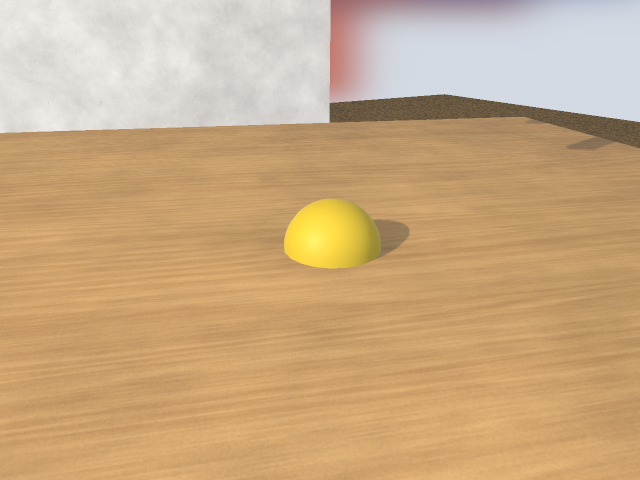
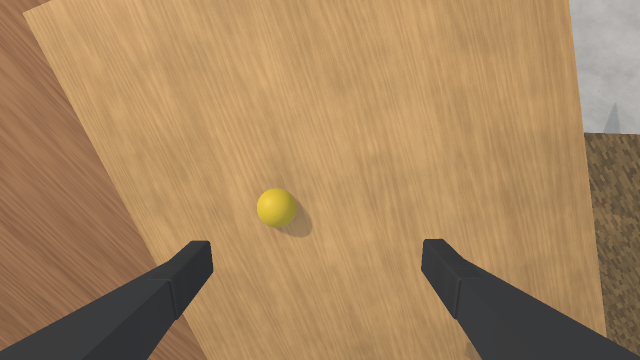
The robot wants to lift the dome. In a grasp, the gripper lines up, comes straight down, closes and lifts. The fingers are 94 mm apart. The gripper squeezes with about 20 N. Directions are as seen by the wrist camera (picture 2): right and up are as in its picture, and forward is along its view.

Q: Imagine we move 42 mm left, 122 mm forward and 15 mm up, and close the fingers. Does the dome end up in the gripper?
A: No

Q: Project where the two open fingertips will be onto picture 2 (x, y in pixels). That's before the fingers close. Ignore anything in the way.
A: (223, 200) and (323, 199)
